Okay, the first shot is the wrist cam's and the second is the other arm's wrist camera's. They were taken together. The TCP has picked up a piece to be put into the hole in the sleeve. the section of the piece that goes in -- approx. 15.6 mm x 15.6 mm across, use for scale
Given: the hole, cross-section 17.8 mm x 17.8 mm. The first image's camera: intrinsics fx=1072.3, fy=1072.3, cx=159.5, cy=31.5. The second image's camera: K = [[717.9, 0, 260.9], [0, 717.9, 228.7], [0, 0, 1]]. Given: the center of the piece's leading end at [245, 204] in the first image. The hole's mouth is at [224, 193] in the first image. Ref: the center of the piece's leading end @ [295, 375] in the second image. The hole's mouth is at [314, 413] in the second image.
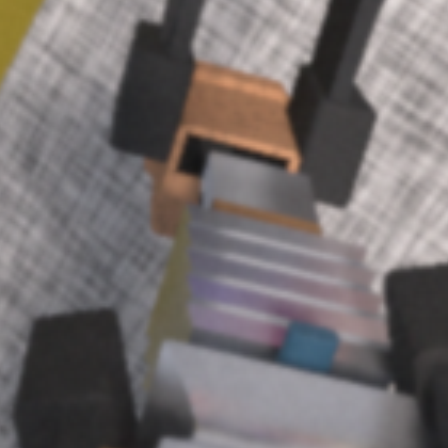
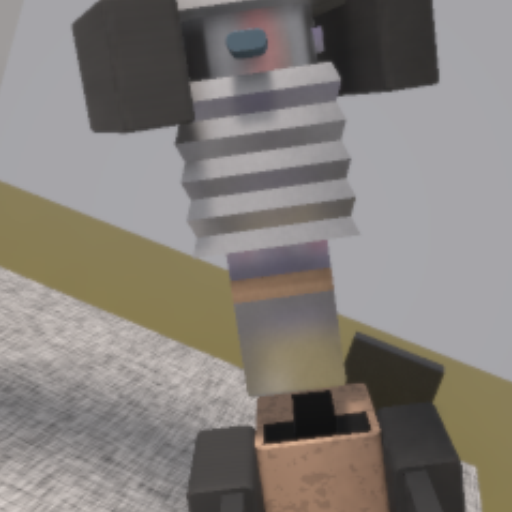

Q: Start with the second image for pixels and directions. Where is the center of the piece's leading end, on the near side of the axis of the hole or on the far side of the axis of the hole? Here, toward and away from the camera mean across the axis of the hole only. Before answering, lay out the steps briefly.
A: The second image: tip at [295, 375], hole at [314, 413]
The first image: tip at [245, 204], hole at [224, 193]
Let g be the gap along the axis, d the offset away from the second image's camera, and s the offset to the right in the second image
s ≈ -2.2 mm
In the second image it looks 6.4 mm out along the axis: 0.9 g + 0.44 d = 6.4
In the first image it looks 2.0 mm out along the axis: 0.42 g + 0.84 d - 0.34 s = 2.0
Solving: g = 8.4 mm, d = -2.7 mm
So: near side

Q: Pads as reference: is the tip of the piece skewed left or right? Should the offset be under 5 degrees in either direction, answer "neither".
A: neither

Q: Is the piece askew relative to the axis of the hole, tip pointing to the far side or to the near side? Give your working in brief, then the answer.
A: If it were straight, the piece would be seen about 67° from end-on
It's seen about 71° from end-on
Its back end leans 71 - 67 = 4° to the far side, so its tip points to the near side
So: near side
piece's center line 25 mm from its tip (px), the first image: [255, 296]
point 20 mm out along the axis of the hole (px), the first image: [231, 251]
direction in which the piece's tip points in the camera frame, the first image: [0.02, -0.34, 0.94]
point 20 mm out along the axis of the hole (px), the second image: [299, 304]
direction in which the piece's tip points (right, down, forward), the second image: [0.14, 0.98, 0.13]
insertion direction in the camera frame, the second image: [0.14, 0.97, 0.19]
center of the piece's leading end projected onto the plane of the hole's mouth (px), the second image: [302, 422]
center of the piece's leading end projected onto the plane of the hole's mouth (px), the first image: [241, 182]
